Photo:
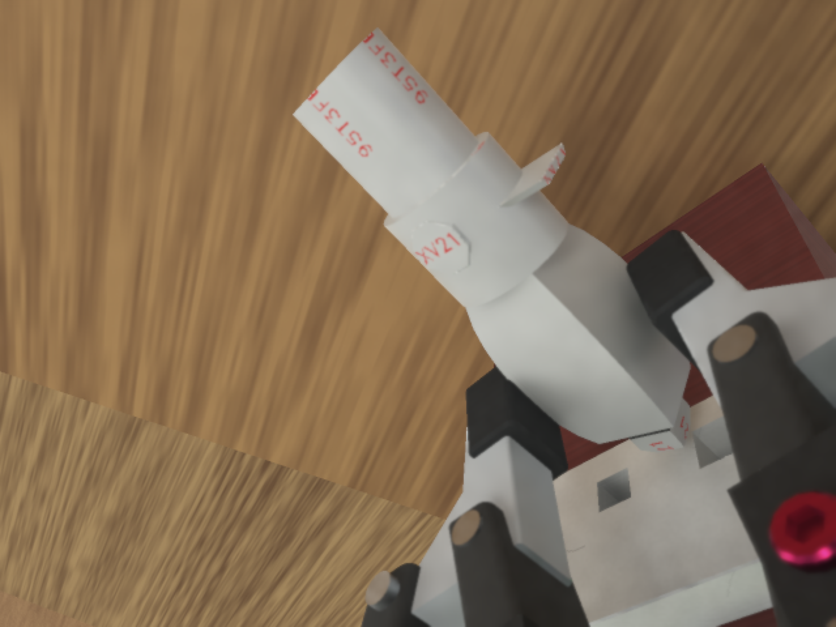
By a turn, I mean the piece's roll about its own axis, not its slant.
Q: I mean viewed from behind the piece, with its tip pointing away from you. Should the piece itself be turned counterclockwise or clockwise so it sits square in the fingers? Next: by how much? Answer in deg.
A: Counterclockwise, 28°
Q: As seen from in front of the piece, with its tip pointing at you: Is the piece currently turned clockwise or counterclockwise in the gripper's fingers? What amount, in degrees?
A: Counterclockwise, 28°
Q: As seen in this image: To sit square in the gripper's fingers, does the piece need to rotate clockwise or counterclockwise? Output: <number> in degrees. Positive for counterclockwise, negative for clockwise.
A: 28
